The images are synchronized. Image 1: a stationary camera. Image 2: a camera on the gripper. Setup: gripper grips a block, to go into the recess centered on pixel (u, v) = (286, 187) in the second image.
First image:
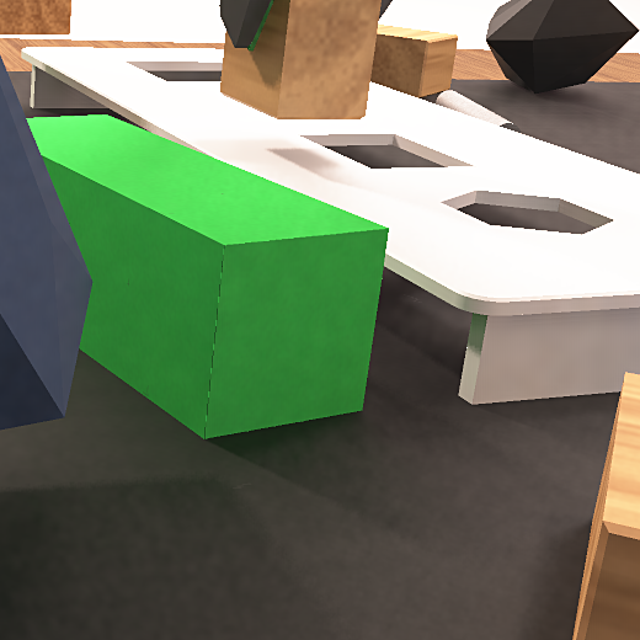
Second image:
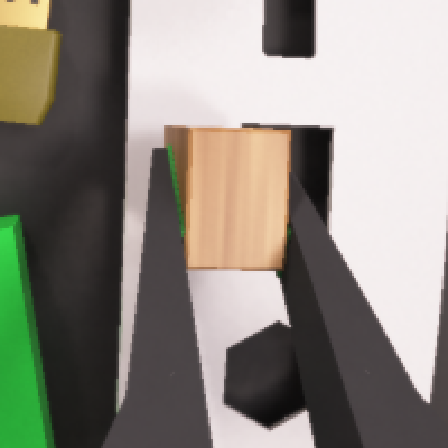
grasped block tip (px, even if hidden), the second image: [203, 183]
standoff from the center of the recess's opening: 7.8 mm
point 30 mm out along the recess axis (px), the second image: [326, 201]
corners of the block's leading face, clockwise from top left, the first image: [223, 95], [300, 95], [360, 119], [278, 119]
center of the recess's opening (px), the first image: [383, 150]
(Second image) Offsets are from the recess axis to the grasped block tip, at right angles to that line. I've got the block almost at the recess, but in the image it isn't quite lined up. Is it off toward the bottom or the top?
top
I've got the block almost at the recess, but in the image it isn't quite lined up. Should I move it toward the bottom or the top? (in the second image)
bottom
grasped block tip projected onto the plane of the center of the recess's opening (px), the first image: [284, 150]
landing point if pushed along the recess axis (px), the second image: [197, 180]
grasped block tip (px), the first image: [289, 107]
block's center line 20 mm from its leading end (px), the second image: [220, 191]
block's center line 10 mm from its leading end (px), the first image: [296, 49]
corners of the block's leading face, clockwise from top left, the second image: [166, 128], [242, 130], [238, 236], [163, 235]
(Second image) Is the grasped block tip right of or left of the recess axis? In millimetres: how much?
left, 19.5 mm
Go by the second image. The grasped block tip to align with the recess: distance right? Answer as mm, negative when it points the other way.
19.5
